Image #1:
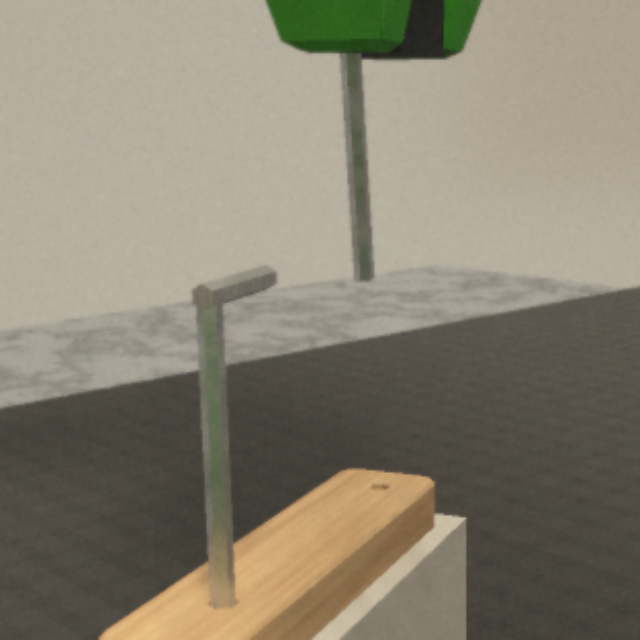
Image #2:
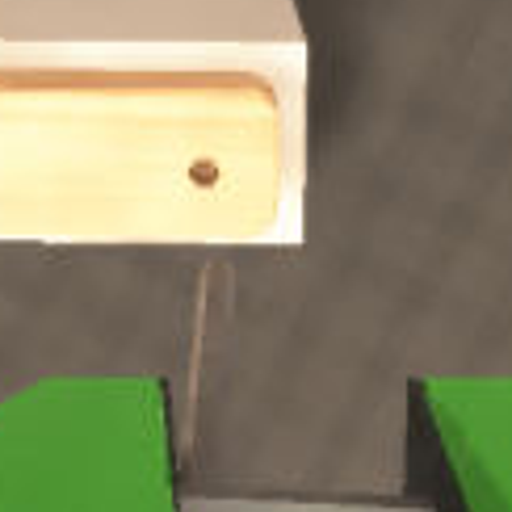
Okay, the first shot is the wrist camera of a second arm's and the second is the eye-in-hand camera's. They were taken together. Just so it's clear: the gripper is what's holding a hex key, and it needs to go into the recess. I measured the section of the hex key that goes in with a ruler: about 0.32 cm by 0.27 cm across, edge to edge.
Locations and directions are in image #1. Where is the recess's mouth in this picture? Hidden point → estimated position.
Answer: (378, 486)
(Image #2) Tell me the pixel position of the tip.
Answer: (218, 273)
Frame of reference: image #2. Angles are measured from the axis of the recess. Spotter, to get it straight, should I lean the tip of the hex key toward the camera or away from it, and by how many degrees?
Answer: Toward the camera, 2°
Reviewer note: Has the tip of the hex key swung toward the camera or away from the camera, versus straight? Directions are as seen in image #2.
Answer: The tip has swung 2° away from the camera.
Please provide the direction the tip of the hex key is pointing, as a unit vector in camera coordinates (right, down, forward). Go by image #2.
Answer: [0.09, -0.15, 0.98]
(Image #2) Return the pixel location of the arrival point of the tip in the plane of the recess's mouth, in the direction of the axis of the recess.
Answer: (209, 155)
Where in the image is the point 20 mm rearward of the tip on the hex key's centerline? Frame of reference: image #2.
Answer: (210, 366)
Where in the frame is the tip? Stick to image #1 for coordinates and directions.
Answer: (364, 279)
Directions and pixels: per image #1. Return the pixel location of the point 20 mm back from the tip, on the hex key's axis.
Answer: (356, 148)
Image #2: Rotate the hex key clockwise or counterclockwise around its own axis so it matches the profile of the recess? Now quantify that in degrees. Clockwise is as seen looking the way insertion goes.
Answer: Can't tell exactly from this view: probably between 4° clockwise and 30° counterclockwise. I'd look again from closer, or from another side.
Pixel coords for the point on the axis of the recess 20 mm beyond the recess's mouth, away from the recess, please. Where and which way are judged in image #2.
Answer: (208, 241)
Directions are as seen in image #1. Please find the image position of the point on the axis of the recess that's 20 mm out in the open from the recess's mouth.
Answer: (376, 363)
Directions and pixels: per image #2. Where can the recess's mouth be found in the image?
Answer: (204, 173)
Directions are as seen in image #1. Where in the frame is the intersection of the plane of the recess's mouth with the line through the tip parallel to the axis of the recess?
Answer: (367, 483)
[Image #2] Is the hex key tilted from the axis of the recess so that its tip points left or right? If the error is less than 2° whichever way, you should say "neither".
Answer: Right
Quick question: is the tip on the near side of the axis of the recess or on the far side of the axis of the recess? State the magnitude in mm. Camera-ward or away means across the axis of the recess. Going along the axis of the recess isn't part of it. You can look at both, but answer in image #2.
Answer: 2.0 mm to the near side
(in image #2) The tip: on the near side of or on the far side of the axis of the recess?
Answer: Near side
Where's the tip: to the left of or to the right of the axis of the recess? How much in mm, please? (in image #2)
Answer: 0.7 mm right
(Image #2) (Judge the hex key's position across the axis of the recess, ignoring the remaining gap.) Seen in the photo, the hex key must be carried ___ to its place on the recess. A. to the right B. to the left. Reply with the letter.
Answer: B
